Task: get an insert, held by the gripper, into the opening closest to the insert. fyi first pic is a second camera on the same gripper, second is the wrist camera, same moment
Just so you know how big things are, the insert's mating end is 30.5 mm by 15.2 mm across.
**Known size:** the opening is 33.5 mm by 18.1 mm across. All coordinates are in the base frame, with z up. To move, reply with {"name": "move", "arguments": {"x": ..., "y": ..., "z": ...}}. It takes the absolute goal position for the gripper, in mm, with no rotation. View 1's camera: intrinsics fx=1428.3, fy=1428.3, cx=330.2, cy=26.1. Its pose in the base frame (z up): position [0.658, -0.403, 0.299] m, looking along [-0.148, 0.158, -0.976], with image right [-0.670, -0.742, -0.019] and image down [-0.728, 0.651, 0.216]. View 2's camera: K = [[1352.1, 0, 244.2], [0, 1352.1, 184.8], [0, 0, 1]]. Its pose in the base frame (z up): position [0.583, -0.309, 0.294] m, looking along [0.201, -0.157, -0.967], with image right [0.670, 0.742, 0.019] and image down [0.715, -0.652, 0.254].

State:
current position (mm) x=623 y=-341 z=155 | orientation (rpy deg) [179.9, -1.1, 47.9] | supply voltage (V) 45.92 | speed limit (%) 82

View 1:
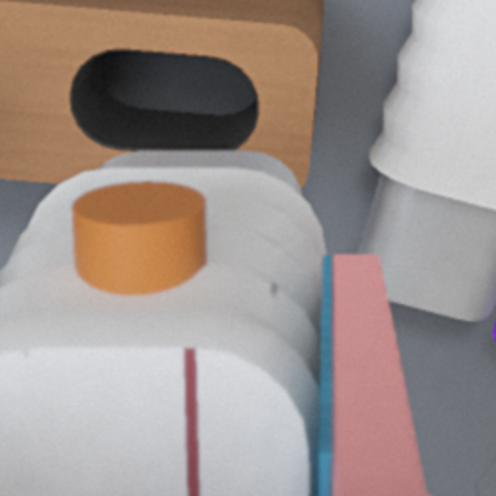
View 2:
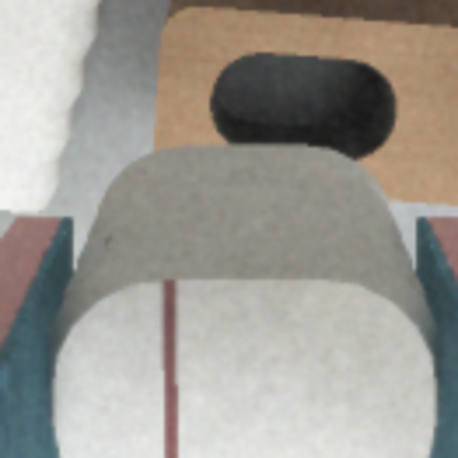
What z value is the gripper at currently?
155 mm
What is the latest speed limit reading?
82%
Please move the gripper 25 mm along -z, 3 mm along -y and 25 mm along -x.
{"name": "move", "arguments": {"x": 598, "y": -344, "z": 130}}
